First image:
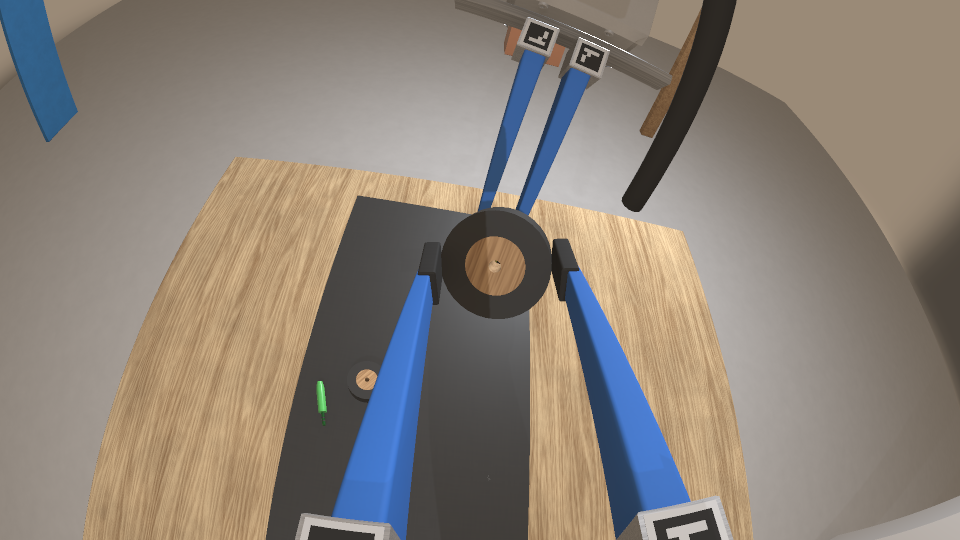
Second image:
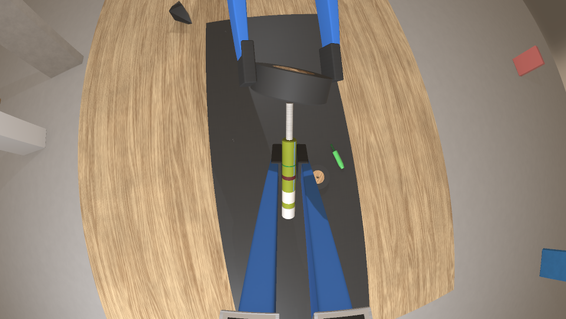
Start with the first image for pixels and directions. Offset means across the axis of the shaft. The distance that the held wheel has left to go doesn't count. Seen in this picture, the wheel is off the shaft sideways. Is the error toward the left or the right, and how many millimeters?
Toward the right, 4.9 mm
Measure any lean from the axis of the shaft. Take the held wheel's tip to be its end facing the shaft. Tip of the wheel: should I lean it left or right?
Left.
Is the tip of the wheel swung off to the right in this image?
Yes.
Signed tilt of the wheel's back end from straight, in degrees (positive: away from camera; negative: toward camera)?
-5°
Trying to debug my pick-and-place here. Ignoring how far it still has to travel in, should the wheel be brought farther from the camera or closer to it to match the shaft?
Farther
